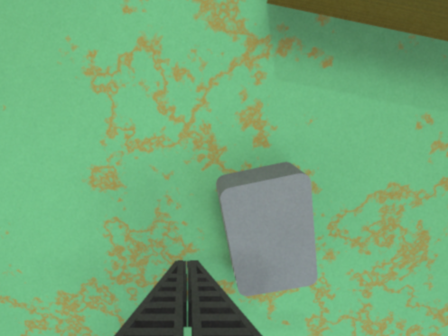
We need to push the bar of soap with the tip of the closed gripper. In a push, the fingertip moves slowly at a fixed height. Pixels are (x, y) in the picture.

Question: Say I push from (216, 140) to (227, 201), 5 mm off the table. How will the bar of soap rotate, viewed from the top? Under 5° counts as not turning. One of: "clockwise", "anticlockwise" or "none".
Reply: anticlockwise
